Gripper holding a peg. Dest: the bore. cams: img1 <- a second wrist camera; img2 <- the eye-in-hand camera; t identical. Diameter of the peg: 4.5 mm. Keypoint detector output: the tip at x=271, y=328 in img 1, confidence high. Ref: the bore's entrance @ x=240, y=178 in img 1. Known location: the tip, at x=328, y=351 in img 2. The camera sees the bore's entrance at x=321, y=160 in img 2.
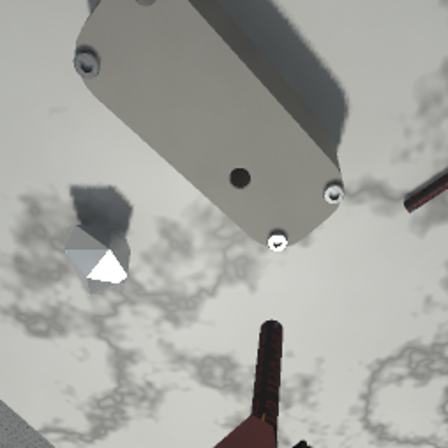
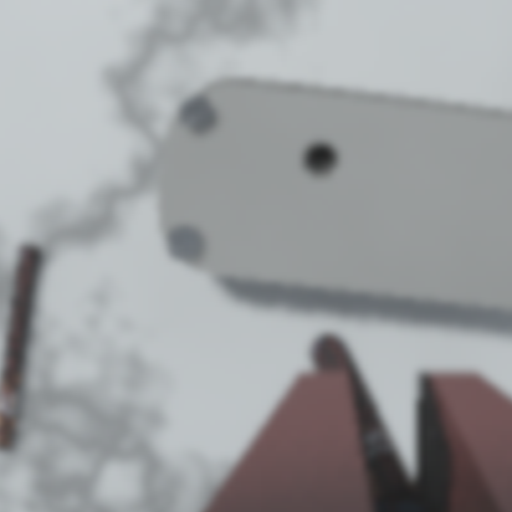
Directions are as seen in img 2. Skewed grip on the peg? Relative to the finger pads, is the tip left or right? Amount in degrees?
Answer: left, 7°
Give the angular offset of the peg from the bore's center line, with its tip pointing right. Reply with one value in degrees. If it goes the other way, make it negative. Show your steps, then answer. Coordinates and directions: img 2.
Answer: Tip at x=328, y=351
30 mm back along its center line: x=372, y=451
If it were straight, that would be at x=334, y=445
The difference has a component of 37.9 px right
At about 11.09 px/mm, that's 37.9 / 11.09 = 3.4 mm
Its back end leans asin(3.4 / 30) = 7° that way, so its tip points left
Answer: -7
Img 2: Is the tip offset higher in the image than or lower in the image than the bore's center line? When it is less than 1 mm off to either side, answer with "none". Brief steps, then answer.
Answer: Tip at x=328, y=351, bore at x=321, y=160
Gap along the axis ≈ 78.4 mm
Pushed straight in, it lands at x=321, y=225
Its miss has a component of 64.5 px down in the image
Scale that way ≈ 5.63 px/mm
Offset = 64.5 / 5.63 = 11.5 mm
Answer: lower
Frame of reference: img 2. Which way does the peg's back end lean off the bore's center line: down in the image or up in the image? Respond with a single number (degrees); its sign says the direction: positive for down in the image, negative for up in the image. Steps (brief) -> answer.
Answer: Tip at x=328, y=351
30 mm back along its center line: x=372, y=451
If it were straight, that would be at x=334, y=445
The difference has a component of 7.0 px down in the image
At about 10.35 px/mm, that's 7.0 / 10.35 = 0.7 mm
Its back end leans asin(0.7 / 30) = 1° that way, so its tip points up in the image
Answer: +1
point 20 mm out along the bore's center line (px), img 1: x=239, y=214
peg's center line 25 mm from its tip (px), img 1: x=264, y=416
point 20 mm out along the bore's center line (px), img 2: x=322, y=176
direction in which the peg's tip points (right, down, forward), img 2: [-0.11, -0.31, 0.94]
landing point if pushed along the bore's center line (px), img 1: x=265, y=148
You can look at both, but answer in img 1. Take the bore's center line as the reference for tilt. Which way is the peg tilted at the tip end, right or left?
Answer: Right
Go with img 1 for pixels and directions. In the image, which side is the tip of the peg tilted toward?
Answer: Right
